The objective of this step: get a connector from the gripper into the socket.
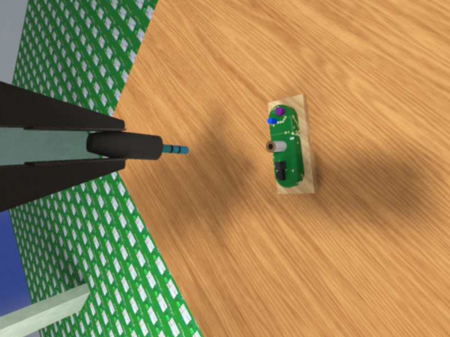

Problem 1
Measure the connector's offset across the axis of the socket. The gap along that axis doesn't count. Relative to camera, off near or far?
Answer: Near
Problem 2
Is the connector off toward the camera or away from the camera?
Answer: toward the camera
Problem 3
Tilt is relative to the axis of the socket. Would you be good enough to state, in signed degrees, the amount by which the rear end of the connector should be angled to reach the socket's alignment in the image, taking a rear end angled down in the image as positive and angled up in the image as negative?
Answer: +6.3°
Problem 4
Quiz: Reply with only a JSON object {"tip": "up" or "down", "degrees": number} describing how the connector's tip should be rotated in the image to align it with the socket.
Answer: {"tip": "up", "degrees": 6.3}
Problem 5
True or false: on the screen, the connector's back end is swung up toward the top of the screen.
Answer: True
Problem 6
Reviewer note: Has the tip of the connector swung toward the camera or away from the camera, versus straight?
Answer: The tip has swung 3.1° toward the camera.
